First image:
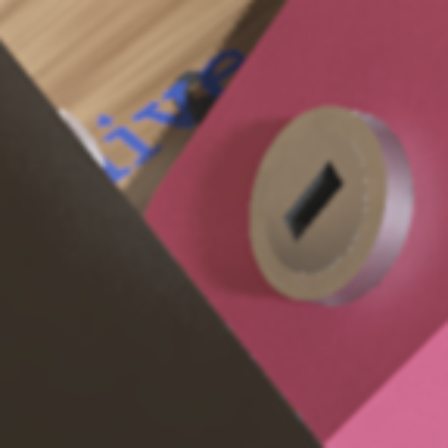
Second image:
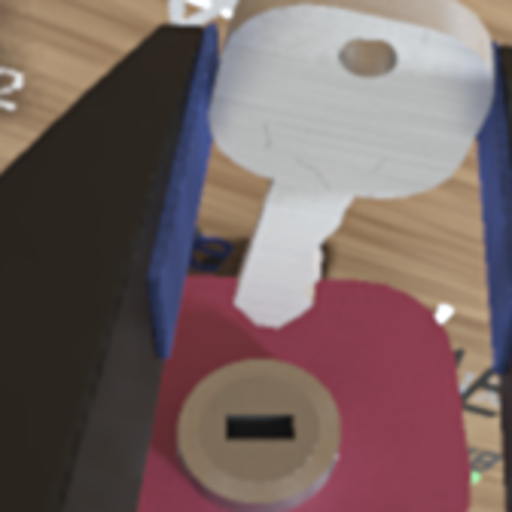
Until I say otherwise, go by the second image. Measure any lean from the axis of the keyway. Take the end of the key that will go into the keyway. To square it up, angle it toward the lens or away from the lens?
Toward the lens
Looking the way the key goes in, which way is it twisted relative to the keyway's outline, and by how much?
Clockwise, 5°
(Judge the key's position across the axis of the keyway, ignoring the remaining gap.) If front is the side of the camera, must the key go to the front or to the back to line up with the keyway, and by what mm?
To the back, 2 mm.
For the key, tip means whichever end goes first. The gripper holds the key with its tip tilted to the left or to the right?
The tip is tilted to the left.
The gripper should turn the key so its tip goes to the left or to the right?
So the tip goes to the right.
